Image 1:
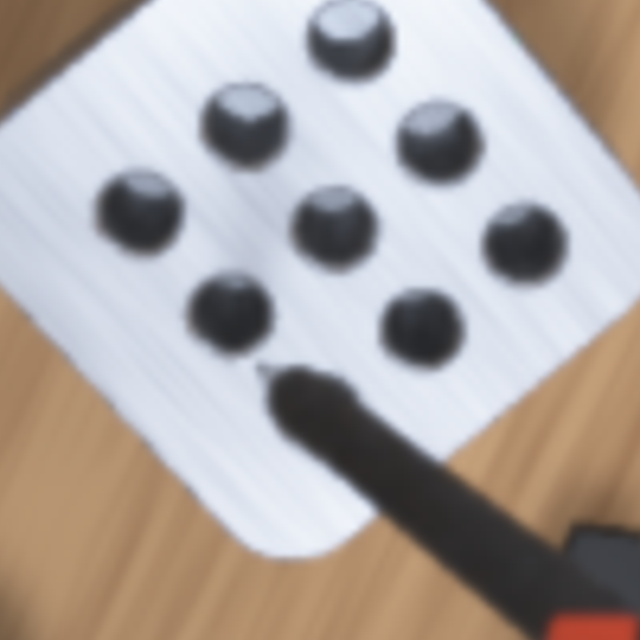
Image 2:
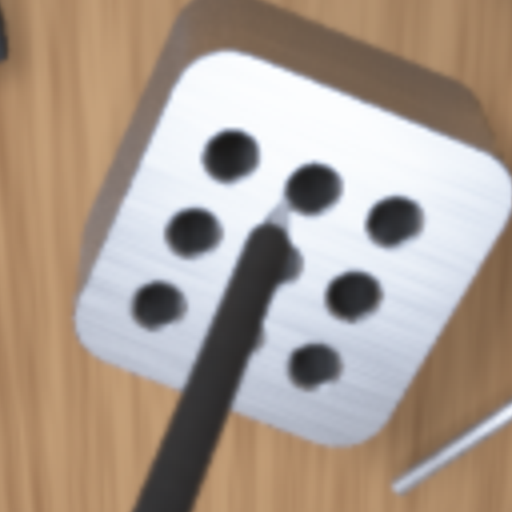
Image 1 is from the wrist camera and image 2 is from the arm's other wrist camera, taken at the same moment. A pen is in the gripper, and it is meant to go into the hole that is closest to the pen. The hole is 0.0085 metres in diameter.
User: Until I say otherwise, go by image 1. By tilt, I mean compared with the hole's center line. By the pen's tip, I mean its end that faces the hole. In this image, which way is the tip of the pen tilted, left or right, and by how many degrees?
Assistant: Left, 16 degrees
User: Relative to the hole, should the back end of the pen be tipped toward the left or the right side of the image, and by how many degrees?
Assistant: Toward the left side, 16 degrees
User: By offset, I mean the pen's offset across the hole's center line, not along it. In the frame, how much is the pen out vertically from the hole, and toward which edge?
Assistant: 4 mm, toward the bottom edge
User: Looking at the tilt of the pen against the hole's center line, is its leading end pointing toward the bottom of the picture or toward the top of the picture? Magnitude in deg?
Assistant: 0°
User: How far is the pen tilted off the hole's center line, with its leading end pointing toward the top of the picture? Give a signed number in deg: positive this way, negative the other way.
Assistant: 0
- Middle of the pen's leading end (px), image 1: (256, 365)
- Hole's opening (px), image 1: (230, 316)
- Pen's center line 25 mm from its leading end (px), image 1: (325, 420)
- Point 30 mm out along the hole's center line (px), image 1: (223, 386)
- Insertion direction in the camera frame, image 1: [-0.17, -0.23, 0.96]
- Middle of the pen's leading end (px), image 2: (289, 191)
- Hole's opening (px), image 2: (313, 189)
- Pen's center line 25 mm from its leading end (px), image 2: (255, 275)
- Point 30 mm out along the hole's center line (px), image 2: (326, 267)
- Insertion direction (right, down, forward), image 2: [0.09, -0.53, 0.84]
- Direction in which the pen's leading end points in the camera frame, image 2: [0.32, -0.63, 0.71]
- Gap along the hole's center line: 6 mm
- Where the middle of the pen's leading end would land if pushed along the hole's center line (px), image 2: (287, 176)
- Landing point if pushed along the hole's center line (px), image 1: (257, 351)
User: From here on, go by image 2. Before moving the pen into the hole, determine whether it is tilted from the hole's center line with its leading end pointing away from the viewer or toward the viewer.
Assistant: Toward
